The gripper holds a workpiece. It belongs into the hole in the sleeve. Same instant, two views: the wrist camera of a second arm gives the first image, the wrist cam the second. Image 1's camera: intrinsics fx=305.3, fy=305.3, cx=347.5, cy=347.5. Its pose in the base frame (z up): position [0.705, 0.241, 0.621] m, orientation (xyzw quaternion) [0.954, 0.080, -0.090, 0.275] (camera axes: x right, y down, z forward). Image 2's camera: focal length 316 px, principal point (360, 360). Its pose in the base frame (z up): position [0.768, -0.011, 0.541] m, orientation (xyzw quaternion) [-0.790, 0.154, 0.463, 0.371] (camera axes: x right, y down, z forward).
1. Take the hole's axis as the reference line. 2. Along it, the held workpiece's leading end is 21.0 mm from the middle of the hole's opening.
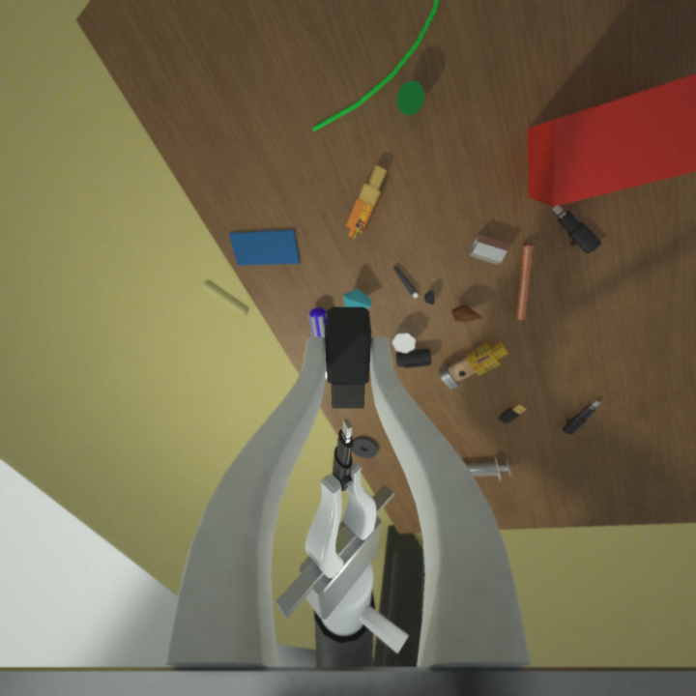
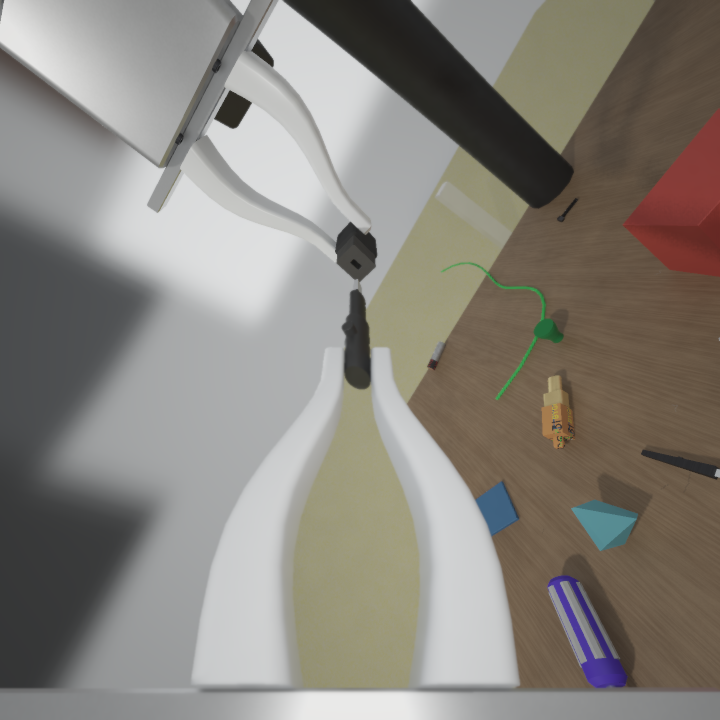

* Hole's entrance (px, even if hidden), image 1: (348, 394)
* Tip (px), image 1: (347, 423)
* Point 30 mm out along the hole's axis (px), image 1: (348, 437)
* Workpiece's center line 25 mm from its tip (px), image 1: (344, 450)
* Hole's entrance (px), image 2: (356, 264)
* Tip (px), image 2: (357, 284)
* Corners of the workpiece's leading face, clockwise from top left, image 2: (353, 280), (357, 278), (362, 287), (357, 289)
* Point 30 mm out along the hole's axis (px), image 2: (355, 291)
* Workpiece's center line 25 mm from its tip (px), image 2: (357, 317)
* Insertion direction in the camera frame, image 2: [0.00, -0.65, 0.76]
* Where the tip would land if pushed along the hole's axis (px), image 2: (357, 266)
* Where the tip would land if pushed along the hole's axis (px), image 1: (347, 392)
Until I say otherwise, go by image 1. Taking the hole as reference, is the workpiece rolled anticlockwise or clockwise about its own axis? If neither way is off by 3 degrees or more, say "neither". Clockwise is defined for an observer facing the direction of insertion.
Clockwise
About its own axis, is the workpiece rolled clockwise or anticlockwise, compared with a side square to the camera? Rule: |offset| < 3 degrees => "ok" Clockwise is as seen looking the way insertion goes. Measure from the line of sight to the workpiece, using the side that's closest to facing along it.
Clockwise
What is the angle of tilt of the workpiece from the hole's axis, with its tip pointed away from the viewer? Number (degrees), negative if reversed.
-5.2
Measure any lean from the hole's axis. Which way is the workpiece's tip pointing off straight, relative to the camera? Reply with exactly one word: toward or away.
toward
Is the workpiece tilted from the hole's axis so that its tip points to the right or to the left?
Right
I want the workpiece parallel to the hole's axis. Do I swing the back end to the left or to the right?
Right
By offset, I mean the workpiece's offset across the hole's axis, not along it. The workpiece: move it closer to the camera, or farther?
Closer
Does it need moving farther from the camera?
No.
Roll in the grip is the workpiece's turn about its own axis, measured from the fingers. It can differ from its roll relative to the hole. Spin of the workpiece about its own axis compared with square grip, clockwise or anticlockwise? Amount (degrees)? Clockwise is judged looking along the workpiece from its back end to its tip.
Anticlockwise, 21.7 degrees
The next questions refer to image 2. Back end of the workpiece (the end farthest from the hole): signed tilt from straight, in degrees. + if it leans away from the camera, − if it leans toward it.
7.1°
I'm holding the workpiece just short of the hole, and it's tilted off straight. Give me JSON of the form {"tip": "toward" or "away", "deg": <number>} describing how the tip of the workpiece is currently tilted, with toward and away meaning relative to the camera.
{"tip": "toward", "deg": 7.1}
